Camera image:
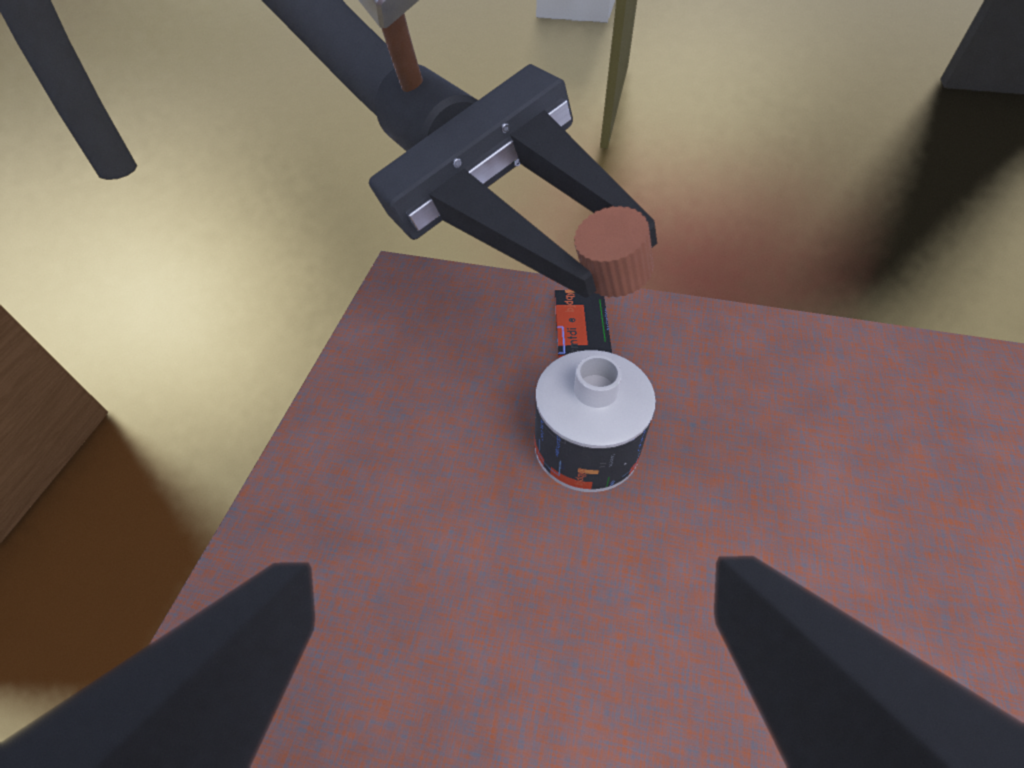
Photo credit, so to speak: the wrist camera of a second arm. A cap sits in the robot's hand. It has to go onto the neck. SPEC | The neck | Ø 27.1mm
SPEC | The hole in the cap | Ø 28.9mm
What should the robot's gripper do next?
Tilt the cap's top 14 degrees to the right and 10 degrees away from the viewer, pivoting on its bottom. Shift the cap 1 mm to the left and 3 mm away from the viewer. Then guide it straight on.
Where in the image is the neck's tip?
(599, 372)
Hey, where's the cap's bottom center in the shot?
(618, 270)
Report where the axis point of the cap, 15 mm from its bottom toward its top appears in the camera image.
(613, 248)
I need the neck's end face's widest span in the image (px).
44
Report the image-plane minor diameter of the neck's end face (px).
34
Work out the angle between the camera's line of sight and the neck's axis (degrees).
40
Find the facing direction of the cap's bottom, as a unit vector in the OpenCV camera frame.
[0.29, 0.50, 0.81]
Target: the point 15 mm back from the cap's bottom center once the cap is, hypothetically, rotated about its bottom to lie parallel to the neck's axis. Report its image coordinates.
(622, 244)
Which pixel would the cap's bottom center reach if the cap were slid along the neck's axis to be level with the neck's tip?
(600, 376)
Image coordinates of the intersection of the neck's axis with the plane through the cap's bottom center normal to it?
(616, 265)
